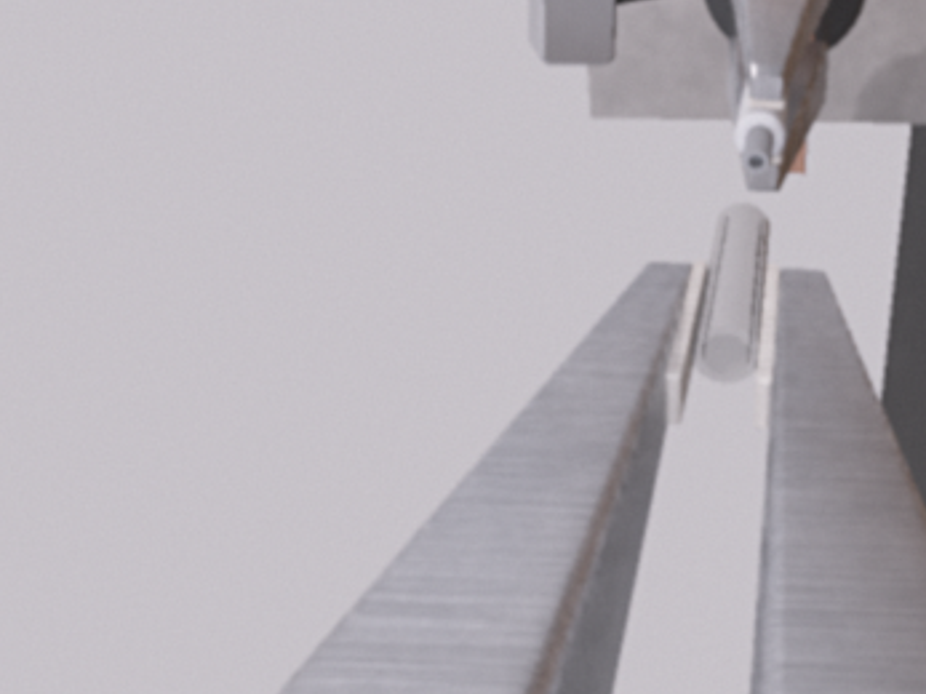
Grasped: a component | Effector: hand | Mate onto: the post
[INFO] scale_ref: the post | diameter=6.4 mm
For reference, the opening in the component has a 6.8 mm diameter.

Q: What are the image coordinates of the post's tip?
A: (756, 162)
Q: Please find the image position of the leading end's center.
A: (743, 225)
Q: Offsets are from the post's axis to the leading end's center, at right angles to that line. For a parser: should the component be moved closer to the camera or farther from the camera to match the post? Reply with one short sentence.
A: It should be moved closer to the camera.
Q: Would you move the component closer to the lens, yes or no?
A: Yes
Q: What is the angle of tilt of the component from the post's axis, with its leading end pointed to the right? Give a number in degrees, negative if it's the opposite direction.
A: 0
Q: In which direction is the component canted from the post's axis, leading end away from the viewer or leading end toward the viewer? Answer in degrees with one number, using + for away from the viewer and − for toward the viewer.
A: -1
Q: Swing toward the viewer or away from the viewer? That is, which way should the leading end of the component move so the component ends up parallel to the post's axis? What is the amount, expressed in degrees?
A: 1° away
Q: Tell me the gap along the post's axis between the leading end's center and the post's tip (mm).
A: 26
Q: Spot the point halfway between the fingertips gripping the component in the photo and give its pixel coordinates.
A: (736, 283)
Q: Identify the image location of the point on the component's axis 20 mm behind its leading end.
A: (735, 281)
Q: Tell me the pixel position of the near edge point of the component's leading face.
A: (746, 202)
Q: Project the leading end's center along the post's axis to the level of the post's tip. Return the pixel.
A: (751, 171)
